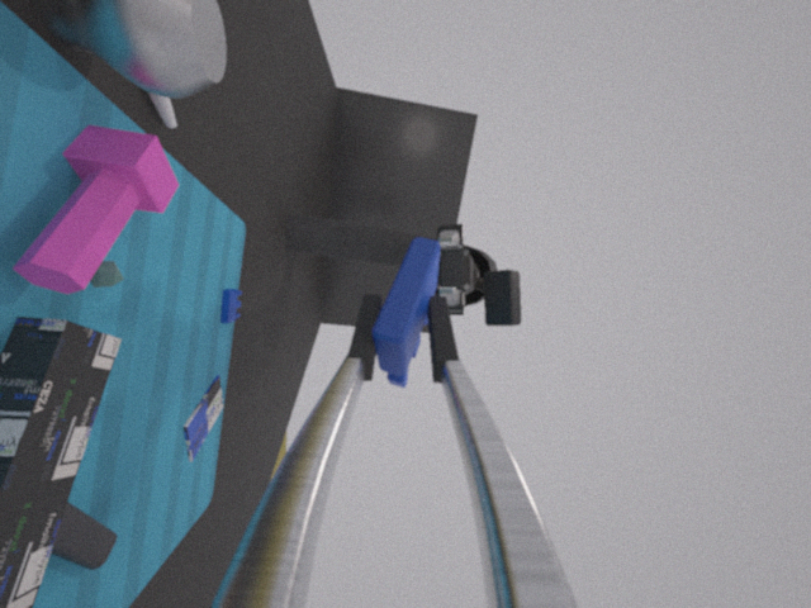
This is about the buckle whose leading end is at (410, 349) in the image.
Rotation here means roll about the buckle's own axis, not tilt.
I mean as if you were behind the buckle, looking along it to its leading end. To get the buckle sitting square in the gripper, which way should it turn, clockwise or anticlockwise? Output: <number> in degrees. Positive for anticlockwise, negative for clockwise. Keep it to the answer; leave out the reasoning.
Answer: 17
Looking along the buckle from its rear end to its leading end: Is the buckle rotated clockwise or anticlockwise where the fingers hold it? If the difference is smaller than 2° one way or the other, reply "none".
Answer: clockwise
